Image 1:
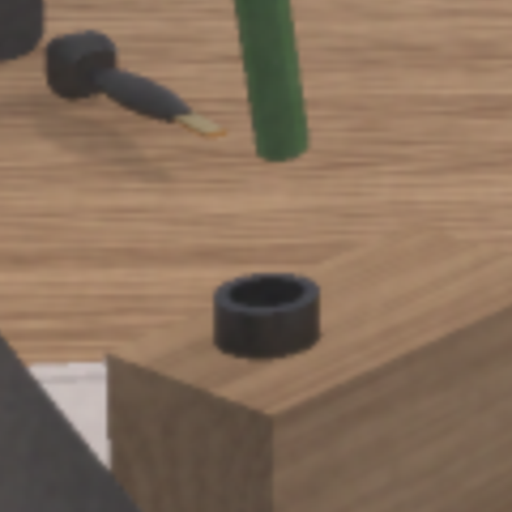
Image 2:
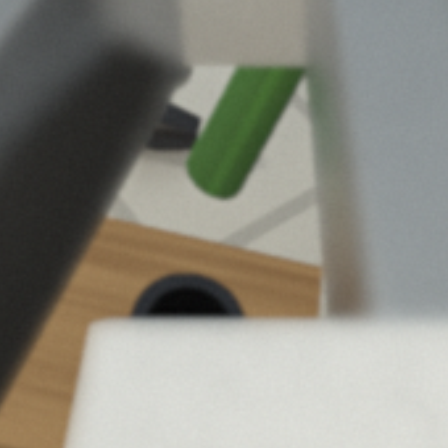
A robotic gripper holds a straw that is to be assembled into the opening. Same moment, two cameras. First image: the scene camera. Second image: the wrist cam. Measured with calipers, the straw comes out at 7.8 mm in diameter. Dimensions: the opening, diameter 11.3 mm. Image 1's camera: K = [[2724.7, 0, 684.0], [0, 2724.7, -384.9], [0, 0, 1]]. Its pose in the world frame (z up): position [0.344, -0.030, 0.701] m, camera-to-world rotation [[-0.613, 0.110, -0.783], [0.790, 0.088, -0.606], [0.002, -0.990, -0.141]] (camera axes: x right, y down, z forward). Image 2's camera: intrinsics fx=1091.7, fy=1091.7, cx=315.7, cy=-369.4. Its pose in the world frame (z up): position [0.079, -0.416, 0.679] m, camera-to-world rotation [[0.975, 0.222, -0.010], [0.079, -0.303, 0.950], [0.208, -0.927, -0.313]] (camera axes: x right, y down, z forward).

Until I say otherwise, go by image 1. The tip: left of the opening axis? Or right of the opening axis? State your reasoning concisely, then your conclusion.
Tip at x=283, y=146, opening at x=266, y=292
Gap along the axis ≈ 22.3 mm
Pushed straight in, it lands at x=285, y=294
Its miss has a component of 19.1 px right
Scale that way ≈ 6.96 px/mm
Offset = 19.1 / 6.96 = 2.7 mm
Answer: right
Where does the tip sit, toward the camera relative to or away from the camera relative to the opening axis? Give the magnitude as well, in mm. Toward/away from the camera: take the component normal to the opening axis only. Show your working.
Image 1: tip at x=283, y=146, opening at x=266, y=292
Image 2: tip at x=214, y=174, opening at x=189, y=325
Let g be the gap along the axis, d the offset away from image 1's camera, and s the offset to the right in image 1
s ≈ 2.7 mm
In image 1 it looks 20.3 mm out along the axis: 0.93 g + 0.37 d = 20.3
In image 2 it looks 16.1 mm out along the axis: 0.63 g - 0.58 d + 0.52 s = 16.1
Solving: g = 22.3 mm, d = -1.1 mm
Answer: toward, 1.1 mm
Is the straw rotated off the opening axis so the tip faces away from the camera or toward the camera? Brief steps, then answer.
If it were straight, the straw would be seen about 71° from end-on
It's seen about 58° from end-on
Its rear end leans 71 - 58 = 13° toward the camera, so its tip points away from the camera
Answer: away
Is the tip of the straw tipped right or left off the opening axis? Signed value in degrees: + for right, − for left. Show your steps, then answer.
Tip at x=283, y=146
20 mm back along its center line: x=265, y=26
If it were straight, that would be at x=280, y=12
The difference has a component of 15.1 px left
At about 7.11 px/mm, that's 15.1 / 7.11 = 2.1 mm
Its rear end leans asin(2.1 / 20) = 6° that way, so its tip points right
Answer: 6
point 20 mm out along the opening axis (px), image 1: x=264, y=160
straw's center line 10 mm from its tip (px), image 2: x=247, y=112
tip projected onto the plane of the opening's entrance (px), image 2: x=184, y=304
